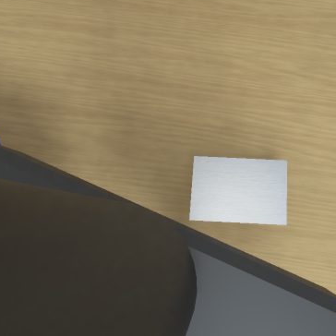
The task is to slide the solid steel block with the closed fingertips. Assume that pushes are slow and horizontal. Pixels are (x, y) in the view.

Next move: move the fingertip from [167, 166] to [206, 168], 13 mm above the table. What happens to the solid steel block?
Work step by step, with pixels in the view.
In the view, it goes mostly right.
The center of mass is at [238, 191].
The push's line passes above the center of mass.
Pushing right, above the center of mass, turns it clockwise.
Answer: It slides, and turns clockwise by about 10° (seen from above).
